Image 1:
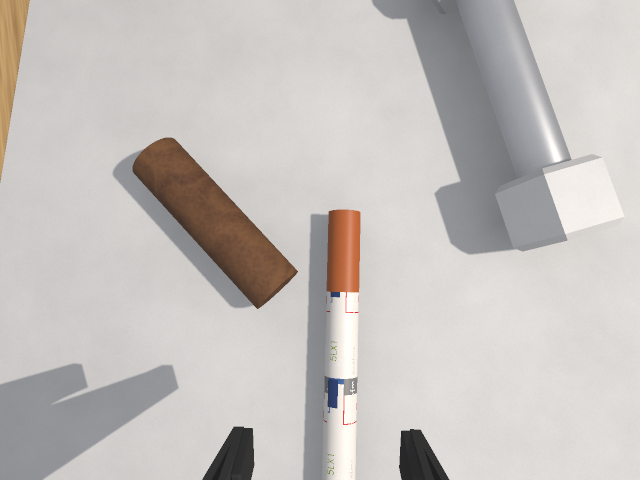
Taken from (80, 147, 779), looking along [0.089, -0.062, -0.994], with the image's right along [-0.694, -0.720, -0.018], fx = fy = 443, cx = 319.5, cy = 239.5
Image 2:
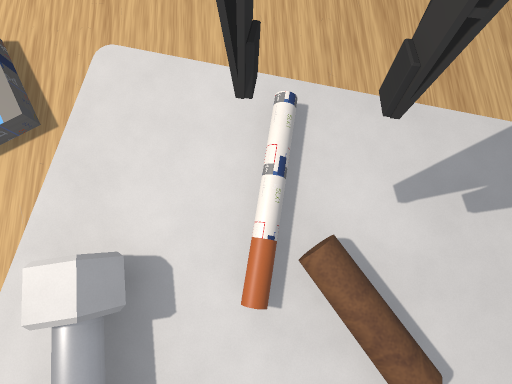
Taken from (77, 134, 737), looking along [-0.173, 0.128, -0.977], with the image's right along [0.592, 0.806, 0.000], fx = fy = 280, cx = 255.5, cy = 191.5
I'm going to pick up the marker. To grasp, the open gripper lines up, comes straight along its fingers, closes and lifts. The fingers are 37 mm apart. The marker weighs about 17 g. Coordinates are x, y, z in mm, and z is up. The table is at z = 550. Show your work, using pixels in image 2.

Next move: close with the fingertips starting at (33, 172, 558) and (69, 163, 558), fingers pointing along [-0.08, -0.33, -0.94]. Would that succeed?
Open fingertips: (261, 165) and (284, 215)
Their height above the table: 8 mm
Way in: a finger hits the marker at (273, 155).
Answer: No
